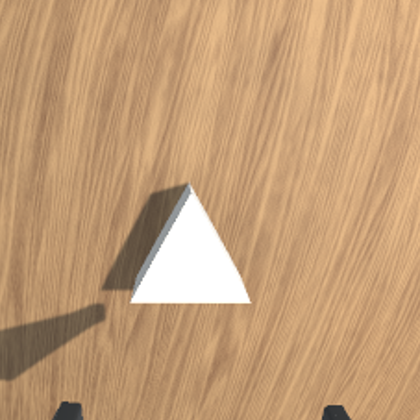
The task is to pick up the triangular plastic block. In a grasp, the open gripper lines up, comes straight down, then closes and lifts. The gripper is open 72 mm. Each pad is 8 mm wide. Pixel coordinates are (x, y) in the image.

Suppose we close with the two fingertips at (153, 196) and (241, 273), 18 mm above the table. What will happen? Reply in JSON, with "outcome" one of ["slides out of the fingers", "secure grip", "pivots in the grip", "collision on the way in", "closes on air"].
{"outcome": "collision on the way in"}
